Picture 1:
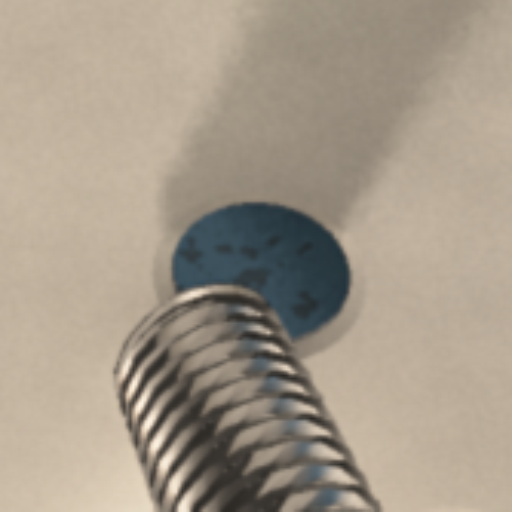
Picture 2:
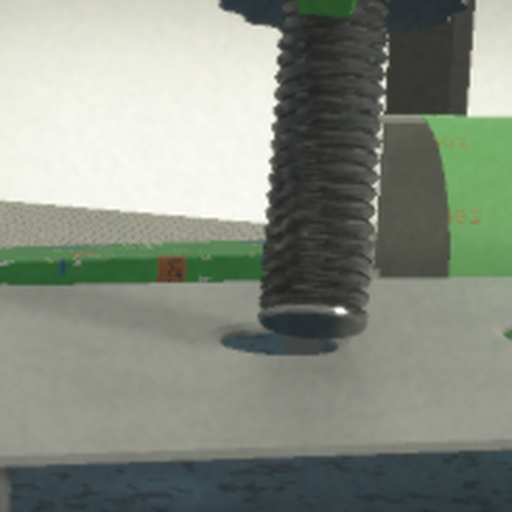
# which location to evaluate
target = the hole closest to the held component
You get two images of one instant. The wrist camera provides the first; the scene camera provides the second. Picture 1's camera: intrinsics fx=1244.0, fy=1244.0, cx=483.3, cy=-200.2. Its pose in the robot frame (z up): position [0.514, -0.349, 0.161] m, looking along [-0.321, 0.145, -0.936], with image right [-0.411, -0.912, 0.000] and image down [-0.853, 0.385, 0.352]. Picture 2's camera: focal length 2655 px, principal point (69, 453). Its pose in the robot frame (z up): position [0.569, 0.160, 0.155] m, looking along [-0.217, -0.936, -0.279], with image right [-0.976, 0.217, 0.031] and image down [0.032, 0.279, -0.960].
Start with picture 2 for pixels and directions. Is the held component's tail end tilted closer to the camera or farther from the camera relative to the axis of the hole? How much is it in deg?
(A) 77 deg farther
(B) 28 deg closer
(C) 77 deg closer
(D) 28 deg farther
D
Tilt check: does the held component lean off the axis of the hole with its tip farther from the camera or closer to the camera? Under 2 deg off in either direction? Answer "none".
Closer
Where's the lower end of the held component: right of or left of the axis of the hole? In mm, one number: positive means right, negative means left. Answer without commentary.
5.7
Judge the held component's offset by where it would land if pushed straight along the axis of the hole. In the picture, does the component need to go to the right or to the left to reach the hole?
It needs to go to the left.
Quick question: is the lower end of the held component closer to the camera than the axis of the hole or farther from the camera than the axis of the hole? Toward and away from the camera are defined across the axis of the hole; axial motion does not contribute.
Closer
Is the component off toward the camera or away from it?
toward
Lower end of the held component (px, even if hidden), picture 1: (197, 352)
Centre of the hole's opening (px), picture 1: (259, 281)
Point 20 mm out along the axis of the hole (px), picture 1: (227, 419)
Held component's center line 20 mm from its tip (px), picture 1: (251, 478)
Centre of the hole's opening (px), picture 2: (279, 338)
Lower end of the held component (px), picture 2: (312, 325)
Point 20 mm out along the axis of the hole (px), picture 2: (285, 228)
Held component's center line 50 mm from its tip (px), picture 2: (331, 56)
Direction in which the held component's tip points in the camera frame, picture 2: [-0.09, 0.97, -0.20]
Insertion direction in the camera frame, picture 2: [-0.03, 0.96, 0.28]
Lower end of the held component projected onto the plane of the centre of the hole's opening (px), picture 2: (310, 350)
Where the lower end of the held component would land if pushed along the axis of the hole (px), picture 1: (205, 324)
